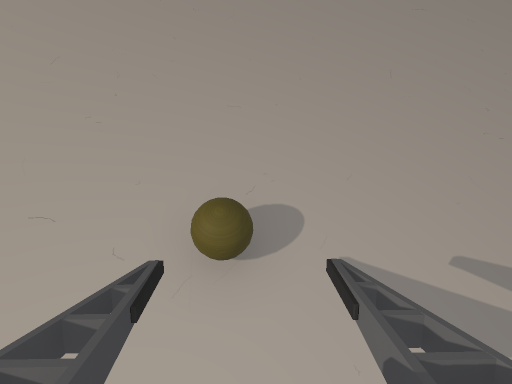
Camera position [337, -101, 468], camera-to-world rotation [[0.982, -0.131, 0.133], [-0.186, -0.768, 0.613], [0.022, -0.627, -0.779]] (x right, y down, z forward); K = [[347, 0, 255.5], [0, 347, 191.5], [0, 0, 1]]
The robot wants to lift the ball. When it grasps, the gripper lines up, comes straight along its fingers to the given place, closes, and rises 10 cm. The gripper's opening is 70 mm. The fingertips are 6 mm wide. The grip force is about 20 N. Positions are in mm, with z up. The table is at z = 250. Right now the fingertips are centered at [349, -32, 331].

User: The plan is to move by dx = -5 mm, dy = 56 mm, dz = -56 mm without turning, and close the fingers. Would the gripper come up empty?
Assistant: No
